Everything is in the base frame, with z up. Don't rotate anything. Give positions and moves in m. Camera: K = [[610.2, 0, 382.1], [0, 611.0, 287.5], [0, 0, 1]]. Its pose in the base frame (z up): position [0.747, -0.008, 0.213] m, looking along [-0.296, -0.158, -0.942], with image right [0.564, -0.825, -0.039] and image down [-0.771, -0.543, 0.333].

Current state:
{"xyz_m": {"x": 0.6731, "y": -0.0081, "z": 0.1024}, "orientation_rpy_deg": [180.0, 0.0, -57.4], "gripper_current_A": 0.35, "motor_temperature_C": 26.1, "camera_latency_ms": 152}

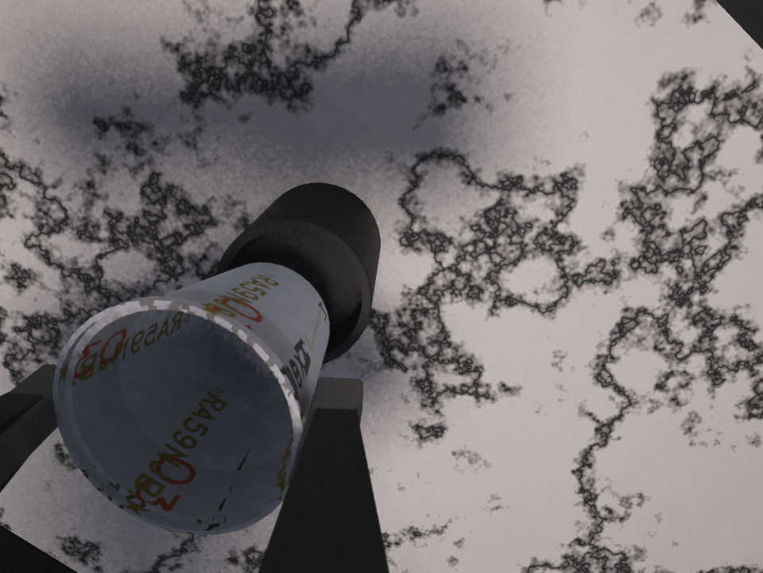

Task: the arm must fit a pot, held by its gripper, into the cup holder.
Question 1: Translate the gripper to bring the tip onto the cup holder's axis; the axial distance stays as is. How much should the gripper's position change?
{"x": 0.0055, "y": -0.0020, "z": 0.0000}
